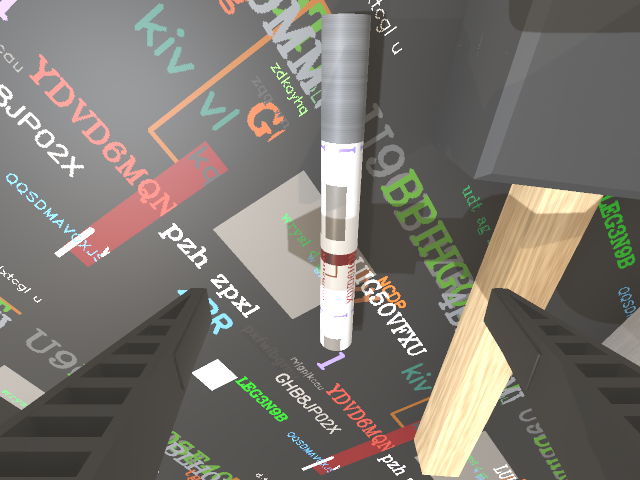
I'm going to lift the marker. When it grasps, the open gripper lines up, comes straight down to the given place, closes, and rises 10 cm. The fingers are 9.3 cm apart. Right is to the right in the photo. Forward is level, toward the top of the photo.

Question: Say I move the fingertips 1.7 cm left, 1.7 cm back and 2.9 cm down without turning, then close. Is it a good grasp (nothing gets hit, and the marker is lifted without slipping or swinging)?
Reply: No
